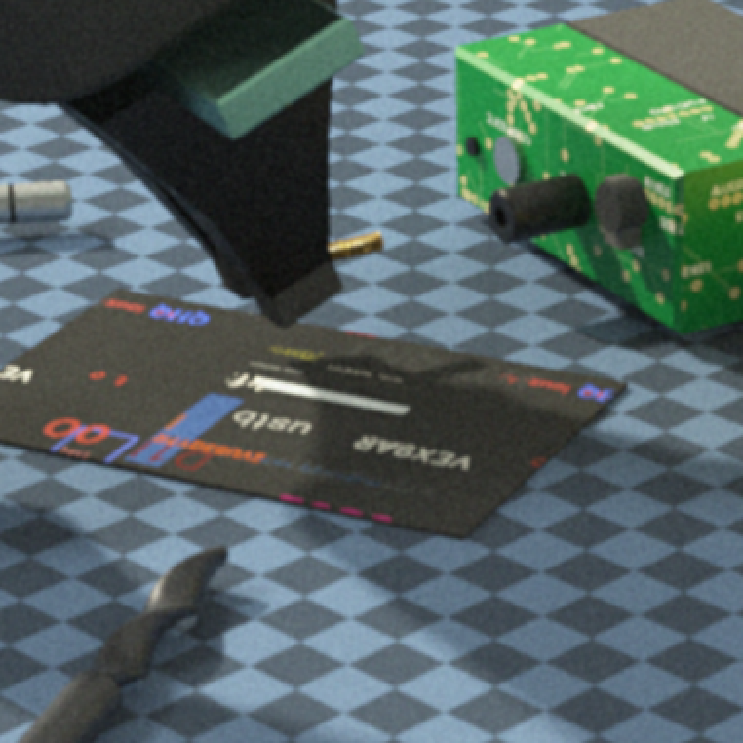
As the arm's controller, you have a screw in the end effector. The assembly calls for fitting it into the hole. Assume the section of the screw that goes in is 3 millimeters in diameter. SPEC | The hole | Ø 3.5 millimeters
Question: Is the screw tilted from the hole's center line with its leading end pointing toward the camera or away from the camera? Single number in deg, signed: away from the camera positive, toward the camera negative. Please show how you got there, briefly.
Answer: If it were straight, the screw would be seen about 64° from end-on
It's seen about 63° from end-on
Its tail end leans 64 - 63 = 1° toward the camera, so its leading end points away from the camera
Answer: 1
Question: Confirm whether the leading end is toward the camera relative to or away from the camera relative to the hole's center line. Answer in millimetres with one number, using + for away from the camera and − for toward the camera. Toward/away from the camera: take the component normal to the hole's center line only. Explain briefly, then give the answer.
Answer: Leading end at [379, 241], hole at [500, 217]
Gap along the axis ≈ 20.6 mm
Pushed straight in, it lands at [500, 214]
Its miss has a component of 0.7 px toward the camera
Scale that way ≈ 3.14 px/mm
Offset = 0.7 / 3.14 = 0.2 mm
Answer: -0.2
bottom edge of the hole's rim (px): [503, 229]
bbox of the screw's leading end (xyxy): [374, 231, 384, 251]
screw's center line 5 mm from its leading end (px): [349, 248]
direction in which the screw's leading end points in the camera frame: [0.86, -0.26, 0.45]
